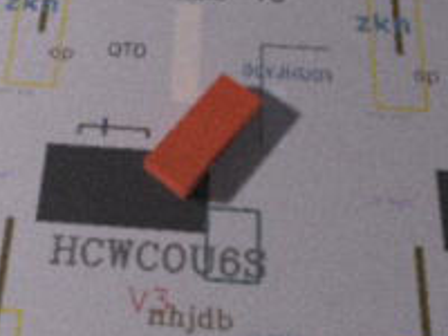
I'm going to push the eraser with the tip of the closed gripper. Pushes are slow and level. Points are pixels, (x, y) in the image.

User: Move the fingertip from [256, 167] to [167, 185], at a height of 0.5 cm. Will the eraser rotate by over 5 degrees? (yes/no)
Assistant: yes
